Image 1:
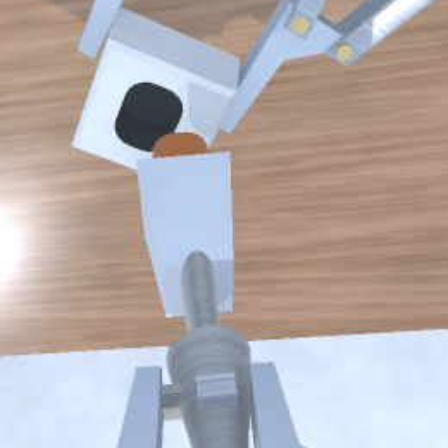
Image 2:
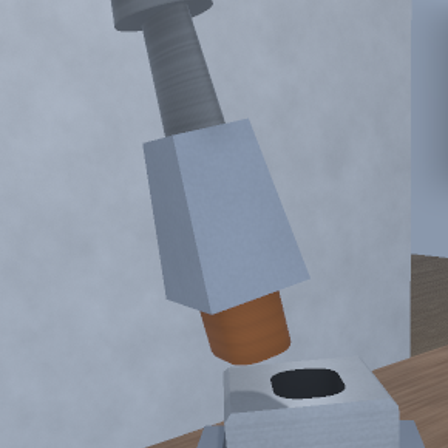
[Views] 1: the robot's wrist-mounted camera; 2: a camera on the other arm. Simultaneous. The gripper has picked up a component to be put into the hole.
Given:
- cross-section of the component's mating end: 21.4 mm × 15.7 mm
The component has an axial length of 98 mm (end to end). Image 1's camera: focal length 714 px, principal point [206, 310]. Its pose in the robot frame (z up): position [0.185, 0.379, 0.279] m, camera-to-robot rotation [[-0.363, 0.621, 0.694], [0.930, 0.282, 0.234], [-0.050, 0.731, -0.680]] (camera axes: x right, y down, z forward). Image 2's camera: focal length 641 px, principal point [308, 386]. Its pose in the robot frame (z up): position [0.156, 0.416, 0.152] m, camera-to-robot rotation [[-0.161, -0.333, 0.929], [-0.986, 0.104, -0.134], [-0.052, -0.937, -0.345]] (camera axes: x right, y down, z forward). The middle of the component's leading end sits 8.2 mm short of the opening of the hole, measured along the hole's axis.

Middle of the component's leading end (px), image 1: [180, 162]
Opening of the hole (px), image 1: [148, 118]
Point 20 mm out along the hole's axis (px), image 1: [139, 160]
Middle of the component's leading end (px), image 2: [251, 349]
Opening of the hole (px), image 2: [306, 382]
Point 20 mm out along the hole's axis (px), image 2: [302, 300]
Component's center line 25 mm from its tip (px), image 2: [224, 247]
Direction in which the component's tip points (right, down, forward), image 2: [0.21, 0.90, 0.38]
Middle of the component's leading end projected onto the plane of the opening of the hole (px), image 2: [254, 381]
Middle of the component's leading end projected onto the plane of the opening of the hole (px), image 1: [183, 145]
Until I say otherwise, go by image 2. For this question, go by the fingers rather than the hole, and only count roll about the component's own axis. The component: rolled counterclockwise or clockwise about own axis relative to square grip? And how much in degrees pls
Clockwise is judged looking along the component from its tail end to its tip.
0°
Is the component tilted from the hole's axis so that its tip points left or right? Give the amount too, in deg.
Right, 9°
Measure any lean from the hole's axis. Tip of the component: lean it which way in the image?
Left
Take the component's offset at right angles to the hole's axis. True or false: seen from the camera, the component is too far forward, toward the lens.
False
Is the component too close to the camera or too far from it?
Too far
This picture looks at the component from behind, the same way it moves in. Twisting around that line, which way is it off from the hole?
Counterclockwise.
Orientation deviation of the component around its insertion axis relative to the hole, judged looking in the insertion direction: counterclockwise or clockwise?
counterclockwise
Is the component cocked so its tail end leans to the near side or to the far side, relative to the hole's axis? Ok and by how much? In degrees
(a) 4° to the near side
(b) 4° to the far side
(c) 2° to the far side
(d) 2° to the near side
a
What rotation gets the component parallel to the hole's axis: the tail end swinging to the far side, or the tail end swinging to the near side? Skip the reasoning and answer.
Far side
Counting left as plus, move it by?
-13 mm
